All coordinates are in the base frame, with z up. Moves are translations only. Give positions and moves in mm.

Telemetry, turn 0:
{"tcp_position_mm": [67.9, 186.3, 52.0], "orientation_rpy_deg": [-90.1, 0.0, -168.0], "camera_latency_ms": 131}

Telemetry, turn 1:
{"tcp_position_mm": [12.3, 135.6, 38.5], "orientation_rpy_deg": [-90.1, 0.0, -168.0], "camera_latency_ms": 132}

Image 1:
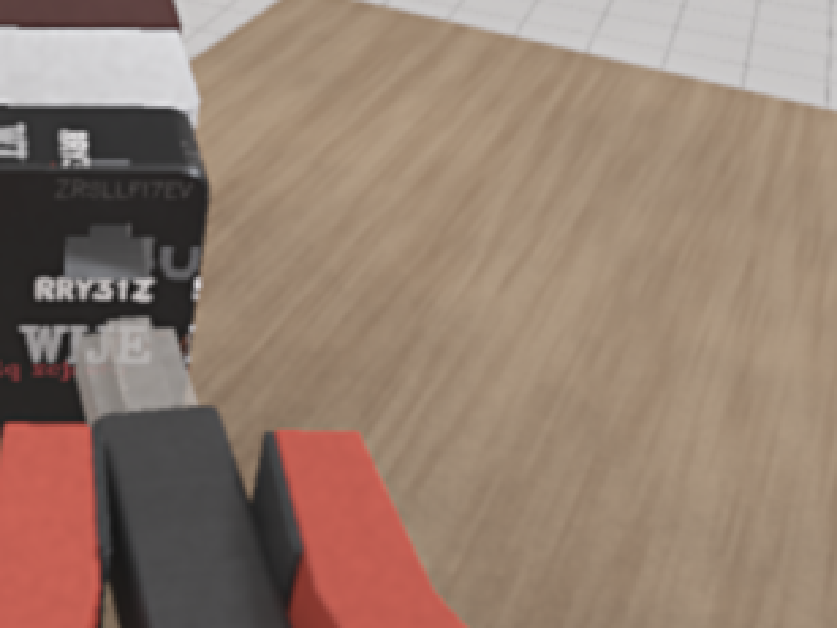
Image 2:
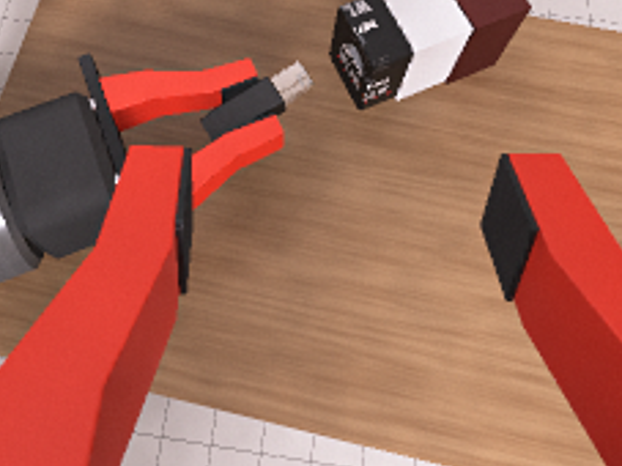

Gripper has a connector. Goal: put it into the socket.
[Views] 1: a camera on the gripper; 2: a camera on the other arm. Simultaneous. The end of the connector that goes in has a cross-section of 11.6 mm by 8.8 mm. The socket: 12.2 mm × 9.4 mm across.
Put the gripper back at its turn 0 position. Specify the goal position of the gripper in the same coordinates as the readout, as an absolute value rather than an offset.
[67.9, 186.3, 52.0]

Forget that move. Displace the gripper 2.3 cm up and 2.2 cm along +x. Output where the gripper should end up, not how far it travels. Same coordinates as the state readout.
[34.3, 135.6, 61.5]

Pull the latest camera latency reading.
132 ms
